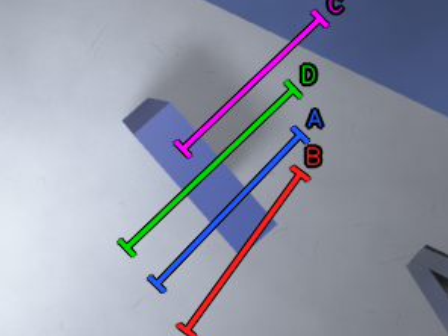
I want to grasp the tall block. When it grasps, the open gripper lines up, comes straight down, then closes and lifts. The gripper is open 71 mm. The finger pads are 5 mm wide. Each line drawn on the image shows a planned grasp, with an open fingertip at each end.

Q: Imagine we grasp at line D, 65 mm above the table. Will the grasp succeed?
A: Yes
